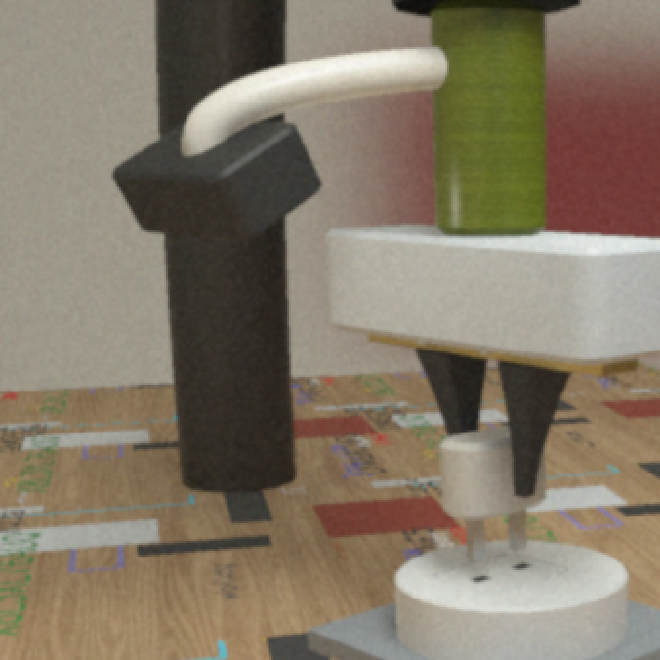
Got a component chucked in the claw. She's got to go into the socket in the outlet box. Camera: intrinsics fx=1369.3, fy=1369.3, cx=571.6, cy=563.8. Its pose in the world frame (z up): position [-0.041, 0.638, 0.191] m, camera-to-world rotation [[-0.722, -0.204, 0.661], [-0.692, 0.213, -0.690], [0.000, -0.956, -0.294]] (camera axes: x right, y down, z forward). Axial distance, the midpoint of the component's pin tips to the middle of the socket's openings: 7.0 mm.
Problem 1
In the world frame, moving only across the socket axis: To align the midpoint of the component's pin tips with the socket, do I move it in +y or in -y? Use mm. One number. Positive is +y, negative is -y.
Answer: 0.1
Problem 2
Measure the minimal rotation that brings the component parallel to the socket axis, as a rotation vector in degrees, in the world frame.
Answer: [0, -2, 0]
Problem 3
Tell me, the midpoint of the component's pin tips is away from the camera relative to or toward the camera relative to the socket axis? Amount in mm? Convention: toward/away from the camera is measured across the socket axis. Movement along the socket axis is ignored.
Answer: Can't tell exactly from this view: somewhere between 6.0 mm toward and 5.0 mm away. A closer look or another angle would help.
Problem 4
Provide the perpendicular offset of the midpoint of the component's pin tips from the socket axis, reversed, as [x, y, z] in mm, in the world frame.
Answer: [-2.2, 0.1, 0.0]
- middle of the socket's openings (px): [501, 572]
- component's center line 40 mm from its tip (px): [493, 453]
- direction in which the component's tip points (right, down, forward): [0.03, 0.96, 0.27]
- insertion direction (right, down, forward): [0.00, 0.96, 0.29]
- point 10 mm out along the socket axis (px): [501, 548]
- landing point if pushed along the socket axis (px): [497, 571]
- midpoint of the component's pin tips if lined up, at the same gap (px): [501, 555]
